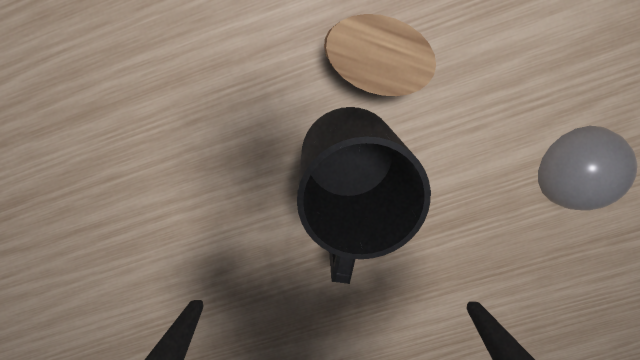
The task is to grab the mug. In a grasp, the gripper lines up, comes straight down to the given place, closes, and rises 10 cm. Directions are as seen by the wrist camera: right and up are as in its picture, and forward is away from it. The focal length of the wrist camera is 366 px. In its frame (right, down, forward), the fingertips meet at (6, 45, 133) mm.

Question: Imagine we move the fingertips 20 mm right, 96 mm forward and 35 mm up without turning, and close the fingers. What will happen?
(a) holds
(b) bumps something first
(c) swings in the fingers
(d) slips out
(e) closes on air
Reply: a

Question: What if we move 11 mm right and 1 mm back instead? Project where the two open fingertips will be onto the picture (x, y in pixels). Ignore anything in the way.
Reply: (234, 305) and (499, 306)

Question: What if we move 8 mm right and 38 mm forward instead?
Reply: (246, 276) and (452, 278)
